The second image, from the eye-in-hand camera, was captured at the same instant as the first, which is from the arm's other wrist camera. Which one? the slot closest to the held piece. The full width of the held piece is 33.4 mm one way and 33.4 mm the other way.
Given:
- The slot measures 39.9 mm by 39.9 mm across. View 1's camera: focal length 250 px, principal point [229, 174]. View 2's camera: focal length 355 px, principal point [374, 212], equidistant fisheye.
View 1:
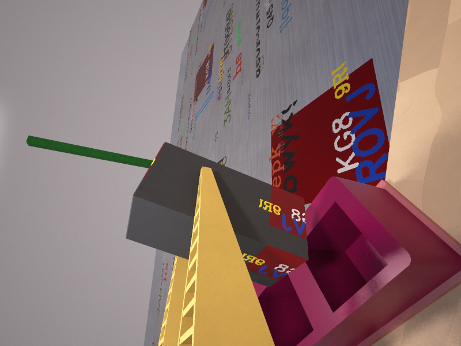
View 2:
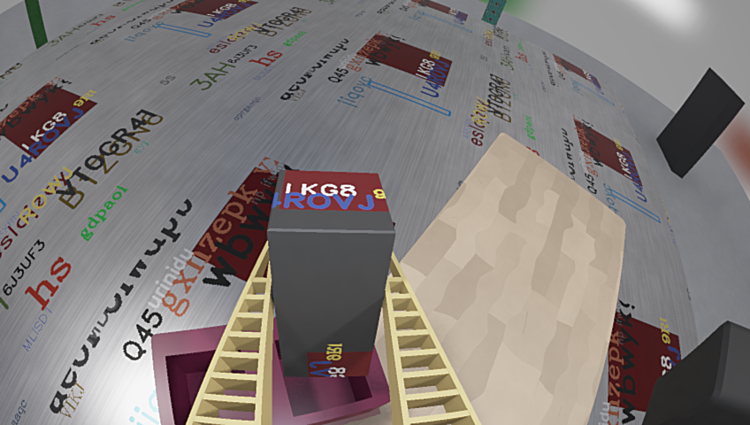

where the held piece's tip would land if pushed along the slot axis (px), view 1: [328, 246]
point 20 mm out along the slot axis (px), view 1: [305, 252]
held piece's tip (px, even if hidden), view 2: [324, 344]
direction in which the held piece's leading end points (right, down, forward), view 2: [-0.11, 0.83, 0.55]
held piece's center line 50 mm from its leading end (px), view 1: [192, 207]
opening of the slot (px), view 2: [322, 369]
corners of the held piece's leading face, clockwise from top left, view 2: [288, 315], [358, 315], [366, 375], [285, 376]
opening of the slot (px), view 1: [334, 254]

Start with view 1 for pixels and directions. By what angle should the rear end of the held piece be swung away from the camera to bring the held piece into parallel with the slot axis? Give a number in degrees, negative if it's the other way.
-13

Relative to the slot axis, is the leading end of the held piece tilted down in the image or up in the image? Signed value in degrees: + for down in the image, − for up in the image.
14

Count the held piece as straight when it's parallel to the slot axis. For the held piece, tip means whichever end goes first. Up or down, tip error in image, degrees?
Down 14°
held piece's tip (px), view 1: [287, 242]
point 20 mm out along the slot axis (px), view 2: [326, 360]
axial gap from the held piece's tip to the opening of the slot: 2.80 cm
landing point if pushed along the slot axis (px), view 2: [319, 359]

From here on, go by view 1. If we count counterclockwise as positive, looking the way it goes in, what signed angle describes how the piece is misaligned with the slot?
-14°

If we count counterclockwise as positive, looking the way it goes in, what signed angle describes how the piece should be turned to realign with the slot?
14°

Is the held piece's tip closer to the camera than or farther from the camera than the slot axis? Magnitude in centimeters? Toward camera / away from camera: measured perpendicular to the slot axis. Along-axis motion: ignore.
farther, 0.37 cm

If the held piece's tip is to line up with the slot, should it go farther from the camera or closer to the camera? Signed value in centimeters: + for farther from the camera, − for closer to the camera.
-0.37
